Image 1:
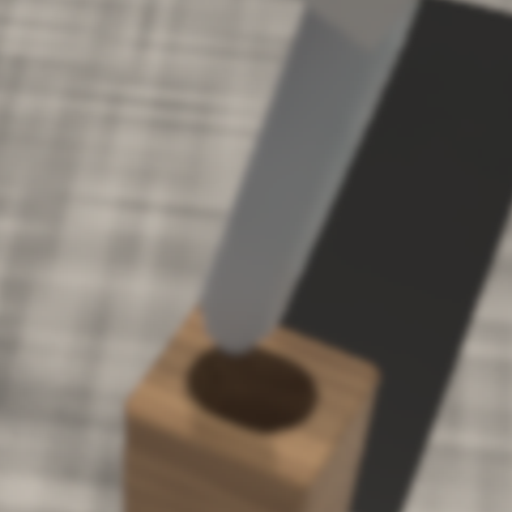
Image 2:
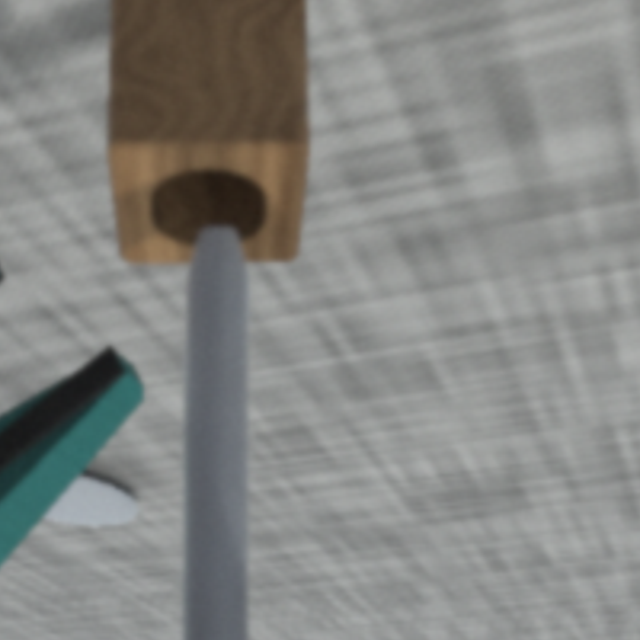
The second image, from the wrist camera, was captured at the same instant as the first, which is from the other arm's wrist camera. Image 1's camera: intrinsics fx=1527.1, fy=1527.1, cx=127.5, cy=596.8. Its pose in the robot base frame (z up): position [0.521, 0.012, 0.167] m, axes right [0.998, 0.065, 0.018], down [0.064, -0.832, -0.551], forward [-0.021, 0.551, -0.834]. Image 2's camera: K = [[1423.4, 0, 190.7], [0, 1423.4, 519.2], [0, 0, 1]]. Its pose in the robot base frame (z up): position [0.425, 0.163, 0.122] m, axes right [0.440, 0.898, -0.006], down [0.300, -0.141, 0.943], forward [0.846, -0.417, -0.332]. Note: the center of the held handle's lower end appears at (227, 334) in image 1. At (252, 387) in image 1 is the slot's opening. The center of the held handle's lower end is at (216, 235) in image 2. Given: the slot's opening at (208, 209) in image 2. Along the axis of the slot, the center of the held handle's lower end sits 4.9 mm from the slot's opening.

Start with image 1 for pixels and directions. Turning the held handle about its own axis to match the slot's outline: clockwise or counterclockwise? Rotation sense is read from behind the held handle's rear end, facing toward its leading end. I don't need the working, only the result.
counterclockwise
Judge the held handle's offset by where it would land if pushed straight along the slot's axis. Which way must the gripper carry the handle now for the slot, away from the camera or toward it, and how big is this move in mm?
Toward the camera, 2.0 mm.
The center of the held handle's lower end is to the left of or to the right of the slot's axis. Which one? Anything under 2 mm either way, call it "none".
left
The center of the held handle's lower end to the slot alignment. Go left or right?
right
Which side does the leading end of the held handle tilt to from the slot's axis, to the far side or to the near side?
far side
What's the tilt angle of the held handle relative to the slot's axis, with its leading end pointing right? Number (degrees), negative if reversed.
-10
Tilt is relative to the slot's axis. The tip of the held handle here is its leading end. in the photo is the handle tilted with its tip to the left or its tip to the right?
left
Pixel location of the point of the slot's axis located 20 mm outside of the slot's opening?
(271, 236)
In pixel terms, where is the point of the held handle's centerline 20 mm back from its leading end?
(283, 194)
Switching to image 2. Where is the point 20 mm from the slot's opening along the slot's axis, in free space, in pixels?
(208, 407)
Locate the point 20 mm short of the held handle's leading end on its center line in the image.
(216, 455)
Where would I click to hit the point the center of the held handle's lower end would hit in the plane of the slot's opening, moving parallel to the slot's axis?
(216, 188)
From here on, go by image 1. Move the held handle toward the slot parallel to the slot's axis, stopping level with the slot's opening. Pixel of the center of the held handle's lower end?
(223, 368)
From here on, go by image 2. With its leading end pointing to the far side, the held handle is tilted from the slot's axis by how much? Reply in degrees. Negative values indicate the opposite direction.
-11
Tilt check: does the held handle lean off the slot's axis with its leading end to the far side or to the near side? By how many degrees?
11° to the near side
